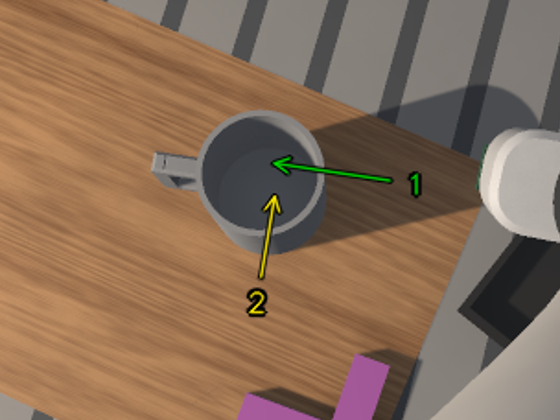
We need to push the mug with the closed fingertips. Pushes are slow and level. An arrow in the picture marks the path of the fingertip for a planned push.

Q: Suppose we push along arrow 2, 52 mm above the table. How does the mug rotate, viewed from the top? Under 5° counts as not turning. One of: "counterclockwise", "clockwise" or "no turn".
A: counterclockwise

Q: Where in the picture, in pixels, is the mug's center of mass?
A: (256, 186)

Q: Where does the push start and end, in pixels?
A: From (260, 277) to (274, 196)
